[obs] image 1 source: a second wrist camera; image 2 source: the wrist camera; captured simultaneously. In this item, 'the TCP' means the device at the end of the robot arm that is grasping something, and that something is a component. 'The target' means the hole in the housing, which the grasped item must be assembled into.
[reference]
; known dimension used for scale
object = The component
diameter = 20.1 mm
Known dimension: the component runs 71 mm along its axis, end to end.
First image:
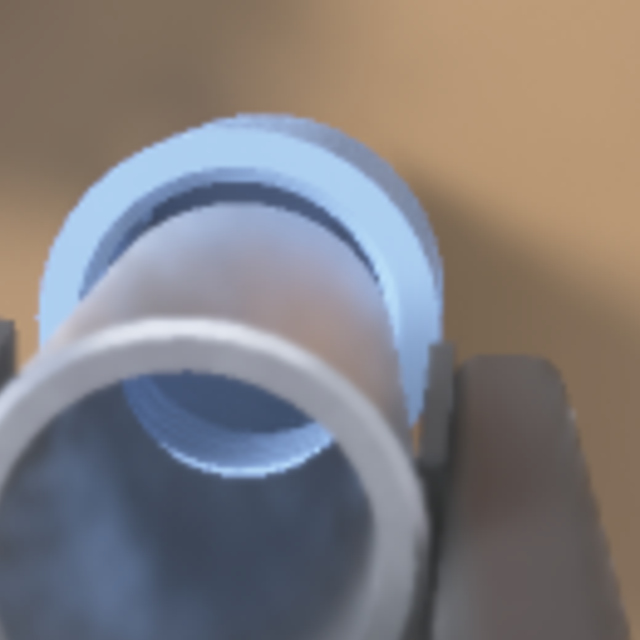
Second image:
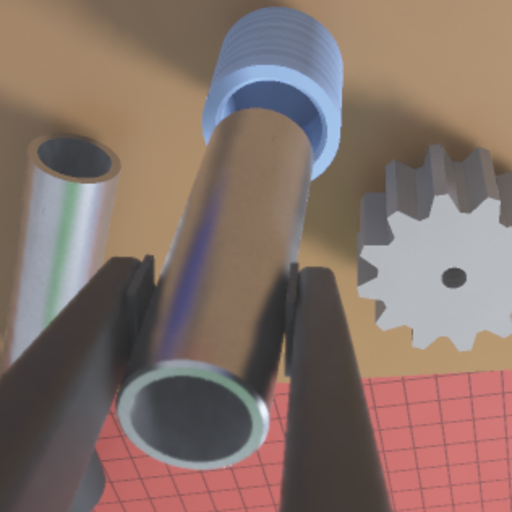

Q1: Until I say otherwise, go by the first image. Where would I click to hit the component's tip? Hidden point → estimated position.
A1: (242, 356)
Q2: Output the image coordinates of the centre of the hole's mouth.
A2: (240, 327)
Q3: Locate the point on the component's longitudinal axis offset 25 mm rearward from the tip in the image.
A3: (228, 408)
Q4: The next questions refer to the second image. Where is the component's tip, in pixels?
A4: (261, 156)
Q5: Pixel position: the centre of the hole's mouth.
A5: (271, 130)
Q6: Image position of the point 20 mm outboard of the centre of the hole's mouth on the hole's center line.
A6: (263, 181)
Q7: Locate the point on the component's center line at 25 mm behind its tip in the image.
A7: (242, 228)
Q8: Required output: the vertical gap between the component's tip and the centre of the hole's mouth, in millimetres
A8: 12.0 mm
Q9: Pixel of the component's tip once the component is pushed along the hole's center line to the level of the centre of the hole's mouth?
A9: (266, 127)
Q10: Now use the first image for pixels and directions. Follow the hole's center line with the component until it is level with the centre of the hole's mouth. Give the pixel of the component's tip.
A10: (255, 336)
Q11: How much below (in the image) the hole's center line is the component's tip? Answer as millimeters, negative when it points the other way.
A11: 0.6
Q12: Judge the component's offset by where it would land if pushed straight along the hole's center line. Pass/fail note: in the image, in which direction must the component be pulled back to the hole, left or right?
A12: Left
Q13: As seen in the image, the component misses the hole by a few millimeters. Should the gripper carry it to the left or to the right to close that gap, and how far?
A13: To the left, 1.0 mm
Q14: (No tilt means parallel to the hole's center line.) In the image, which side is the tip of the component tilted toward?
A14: Left
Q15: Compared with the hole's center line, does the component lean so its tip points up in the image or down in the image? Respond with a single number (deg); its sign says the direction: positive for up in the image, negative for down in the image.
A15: 0
